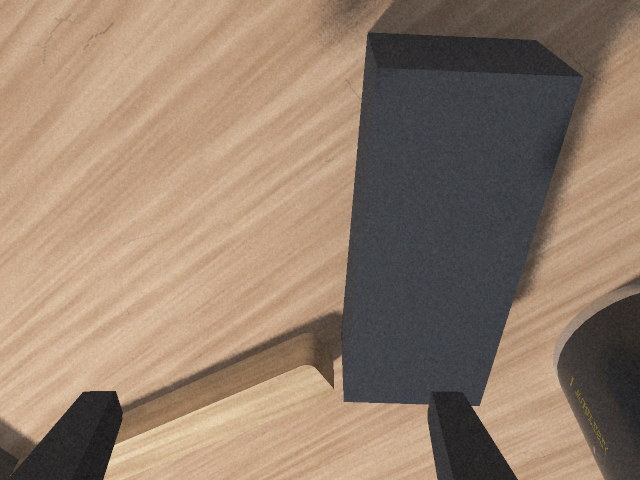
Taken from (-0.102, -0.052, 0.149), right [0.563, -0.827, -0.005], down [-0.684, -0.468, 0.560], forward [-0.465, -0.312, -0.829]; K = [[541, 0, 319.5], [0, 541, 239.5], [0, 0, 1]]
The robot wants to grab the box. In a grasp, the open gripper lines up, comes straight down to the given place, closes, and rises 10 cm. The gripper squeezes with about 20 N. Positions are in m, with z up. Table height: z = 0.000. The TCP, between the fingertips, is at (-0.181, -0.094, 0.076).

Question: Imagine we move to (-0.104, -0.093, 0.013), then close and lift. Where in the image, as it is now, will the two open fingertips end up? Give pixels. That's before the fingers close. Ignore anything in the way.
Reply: (326, 5) and (596, 4)

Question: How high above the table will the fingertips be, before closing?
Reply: 0.013 m

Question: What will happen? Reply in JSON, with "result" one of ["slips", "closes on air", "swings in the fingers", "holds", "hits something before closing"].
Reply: {"result": "closes on air"}

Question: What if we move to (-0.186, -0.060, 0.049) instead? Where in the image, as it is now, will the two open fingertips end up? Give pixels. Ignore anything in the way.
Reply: (7, 264) and (281, 264)

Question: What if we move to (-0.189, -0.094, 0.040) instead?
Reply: (149, 308) and (386, 308)
